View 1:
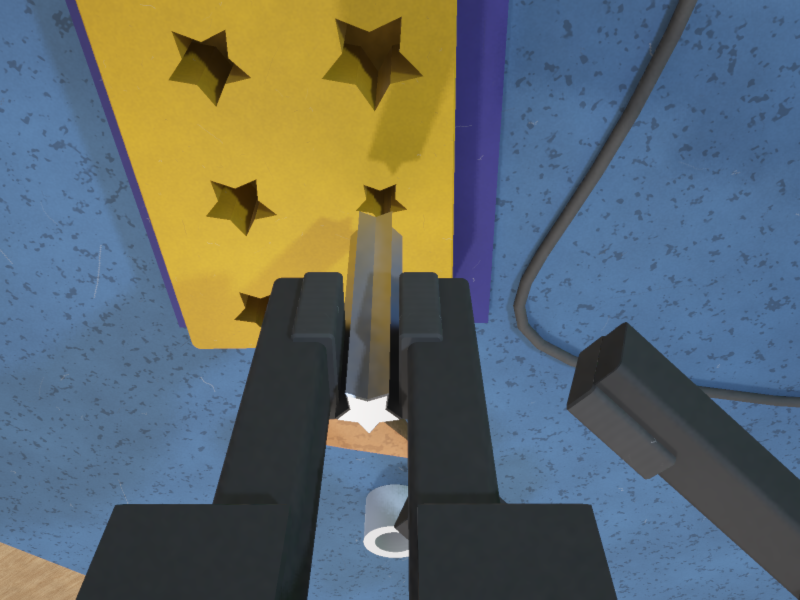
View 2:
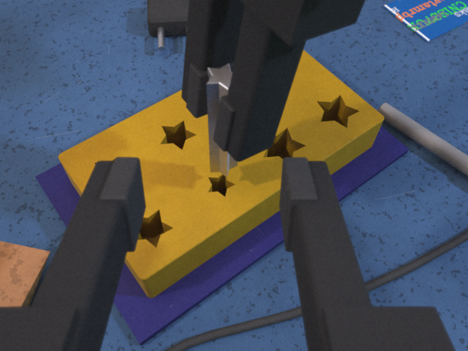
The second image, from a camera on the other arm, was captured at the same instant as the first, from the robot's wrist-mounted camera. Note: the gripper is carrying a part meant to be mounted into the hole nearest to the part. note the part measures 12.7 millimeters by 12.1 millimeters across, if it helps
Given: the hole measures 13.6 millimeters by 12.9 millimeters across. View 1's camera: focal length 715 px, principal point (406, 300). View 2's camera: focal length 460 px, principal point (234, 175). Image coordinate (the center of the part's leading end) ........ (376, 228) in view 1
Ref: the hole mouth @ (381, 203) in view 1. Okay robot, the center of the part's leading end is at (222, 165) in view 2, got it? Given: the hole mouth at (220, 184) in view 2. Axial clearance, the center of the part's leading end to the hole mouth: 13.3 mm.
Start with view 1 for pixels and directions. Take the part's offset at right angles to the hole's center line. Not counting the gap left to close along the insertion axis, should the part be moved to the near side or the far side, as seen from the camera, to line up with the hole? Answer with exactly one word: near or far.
far
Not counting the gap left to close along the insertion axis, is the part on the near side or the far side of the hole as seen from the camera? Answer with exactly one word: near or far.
near
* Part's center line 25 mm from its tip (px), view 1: (373, 298)
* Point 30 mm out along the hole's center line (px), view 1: (376, 279)
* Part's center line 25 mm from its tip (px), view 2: (222, 131)
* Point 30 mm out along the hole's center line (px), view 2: (219, 146)
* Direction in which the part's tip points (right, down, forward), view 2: [-0.02, 0.54, 0.84]
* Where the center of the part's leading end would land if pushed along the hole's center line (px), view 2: (222, 181)
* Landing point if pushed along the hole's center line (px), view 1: (378, 197)
